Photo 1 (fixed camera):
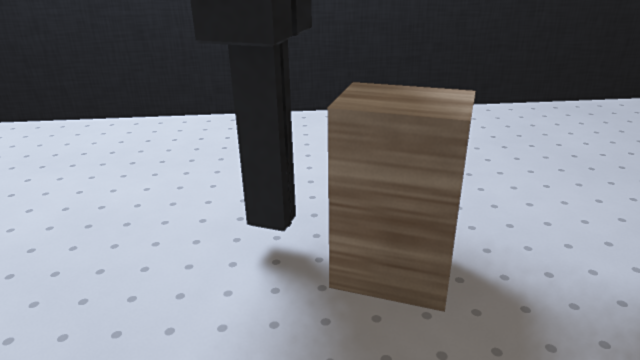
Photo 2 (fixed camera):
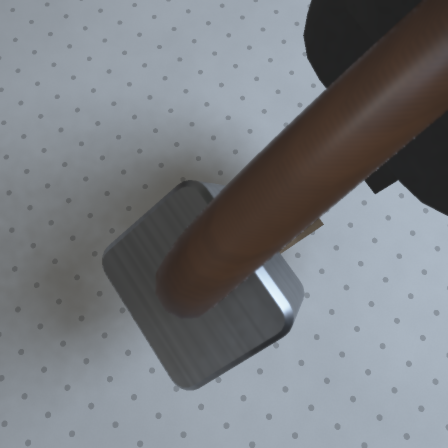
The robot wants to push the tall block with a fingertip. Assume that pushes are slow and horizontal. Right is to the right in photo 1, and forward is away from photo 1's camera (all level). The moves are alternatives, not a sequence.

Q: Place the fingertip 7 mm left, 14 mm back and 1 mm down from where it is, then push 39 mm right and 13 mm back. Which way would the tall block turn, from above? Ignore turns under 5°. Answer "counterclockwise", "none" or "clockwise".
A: counterclockwise

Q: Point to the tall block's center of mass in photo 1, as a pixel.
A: [398, 194]

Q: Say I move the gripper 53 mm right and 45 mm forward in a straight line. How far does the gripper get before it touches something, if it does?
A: All the way
